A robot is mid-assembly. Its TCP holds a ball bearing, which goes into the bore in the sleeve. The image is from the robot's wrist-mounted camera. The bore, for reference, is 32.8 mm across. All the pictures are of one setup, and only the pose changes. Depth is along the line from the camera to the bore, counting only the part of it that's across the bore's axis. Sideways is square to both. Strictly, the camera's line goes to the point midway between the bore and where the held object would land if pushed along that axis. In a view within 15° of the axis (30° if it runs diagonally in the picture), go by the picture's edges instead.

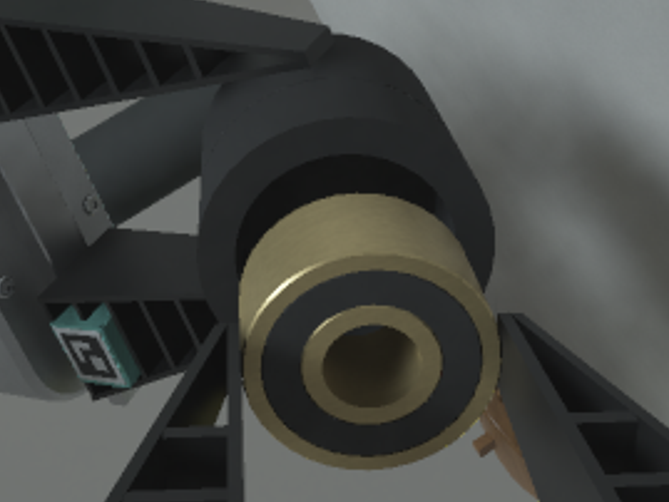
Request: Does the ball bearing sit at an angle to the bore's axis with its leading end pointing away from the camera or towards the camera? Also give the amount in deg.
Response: 0.0 degrees
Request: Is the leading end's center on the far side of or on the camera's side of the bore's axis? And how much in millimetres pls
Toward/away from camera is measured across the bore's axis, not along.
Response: 0.0 mm
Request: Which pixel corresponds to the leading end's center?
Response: (355, 298)
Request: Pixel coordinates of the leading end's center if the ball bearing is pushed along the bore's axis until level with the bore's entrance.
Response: (345, 255)

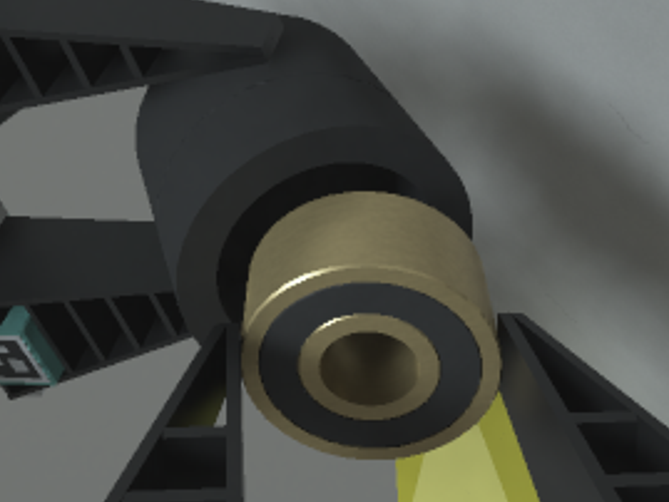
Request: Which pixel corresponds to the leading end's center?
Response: (365, 289)
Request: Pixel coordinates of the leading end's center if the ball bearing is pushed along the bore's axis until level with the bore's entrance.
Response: (347, 257)

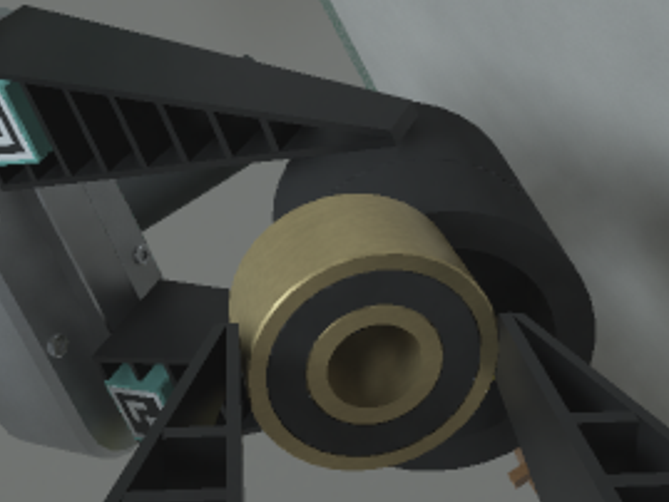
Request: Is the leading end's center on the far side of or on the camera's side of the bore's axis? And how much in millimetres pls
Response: camera's side, 13.9 mm
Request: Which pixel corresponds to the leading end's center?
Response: (344, 298)
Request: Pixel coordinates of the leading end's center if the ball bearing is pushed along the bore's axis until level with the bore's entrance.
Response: (342, 287)

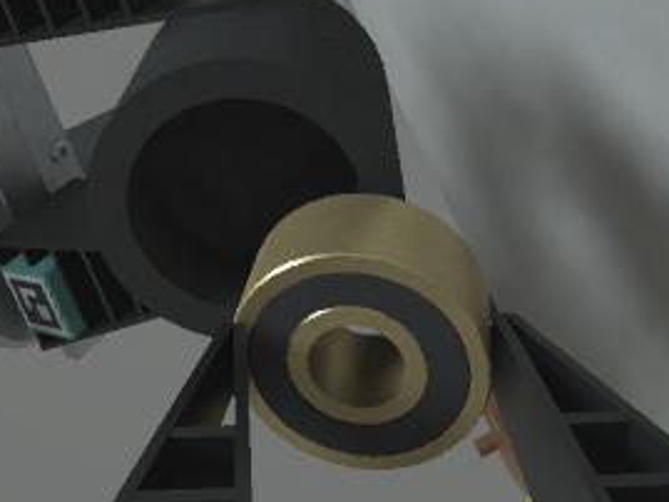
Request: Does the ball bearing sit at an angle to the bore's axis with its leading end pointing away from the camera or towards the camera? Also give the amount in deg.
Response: towards, 1.2 degrees
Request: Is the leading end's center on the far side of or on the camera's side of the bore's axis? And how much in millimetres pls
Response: far side, 10.4 mm
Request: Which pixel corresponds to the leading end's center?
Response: (367, 297)
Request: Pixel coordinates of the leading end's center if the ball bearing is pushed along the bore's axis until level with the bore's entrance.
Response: (366, 281)

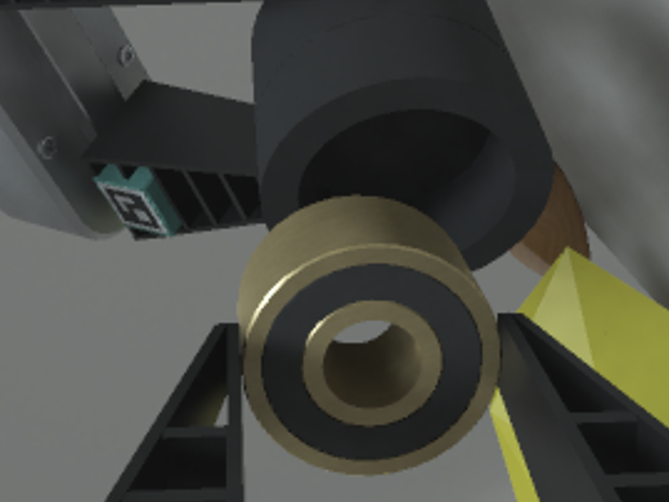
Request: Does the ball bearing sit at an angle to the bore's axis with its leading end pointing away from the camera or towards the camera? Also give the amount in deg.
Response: away, 21.0 degrees
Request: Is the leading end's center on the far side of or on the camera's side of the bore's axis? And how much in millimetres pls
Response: far side, 0.4 mm
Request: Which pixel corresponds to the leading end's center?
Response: (354, 304)
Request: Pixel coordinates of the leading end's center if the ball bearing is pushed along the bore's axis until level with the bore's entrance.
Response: (339, 206)

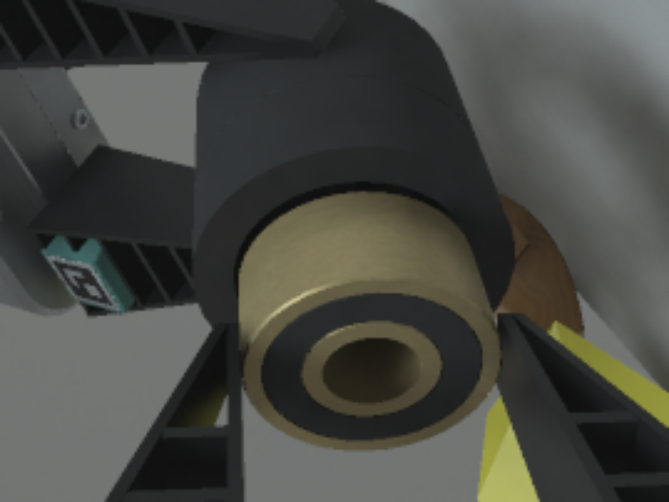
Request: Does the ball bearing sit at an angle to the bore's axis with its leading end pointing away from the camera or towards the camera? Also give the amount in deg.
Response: 0.0 degrees
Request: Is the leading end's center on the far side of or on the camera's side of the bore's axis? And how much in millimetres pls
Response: camera's side, 0.2 mm
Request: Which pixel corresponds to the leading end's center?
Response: (356, 282)
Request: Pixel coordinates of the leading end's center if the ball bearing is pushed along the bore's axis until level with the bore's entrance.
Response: (354, 272)

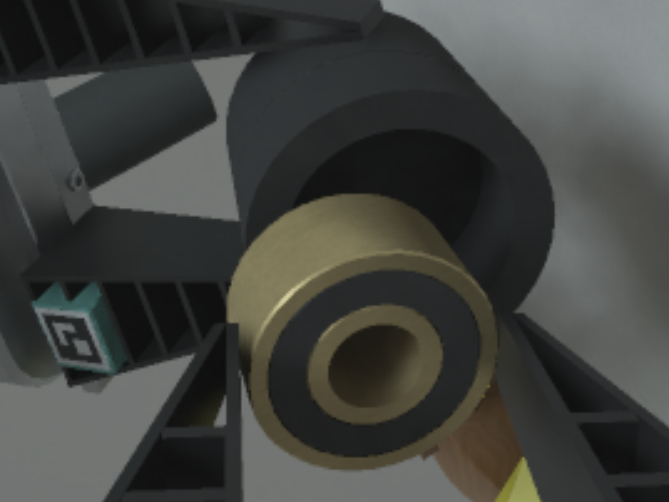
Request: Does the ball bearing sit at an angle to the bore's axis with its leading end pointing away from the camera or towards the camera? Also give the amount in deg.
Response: towards, 2.1 degrees
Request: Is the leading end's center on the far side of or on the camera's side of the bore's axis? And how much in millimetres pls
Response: far side, 2.3 mm
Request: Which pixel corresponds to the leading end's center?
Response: (342, 298)
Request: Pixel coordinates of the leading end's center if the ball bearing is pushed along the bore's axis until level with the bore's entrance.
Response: (335, 276)

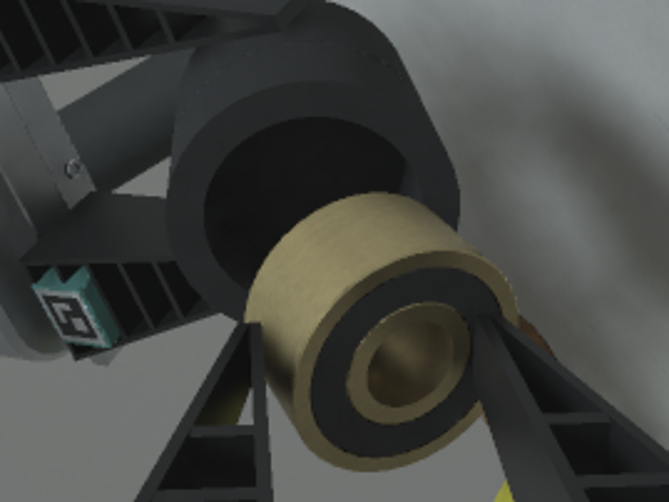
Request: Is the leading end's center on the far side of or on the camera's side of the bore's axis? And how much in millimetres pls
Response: far side, 4.5 mm
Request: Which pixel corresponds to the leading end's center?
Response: (354, 299)
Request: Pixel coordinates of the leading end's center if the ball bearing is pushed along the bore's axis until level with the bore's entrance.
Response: (340, 237)
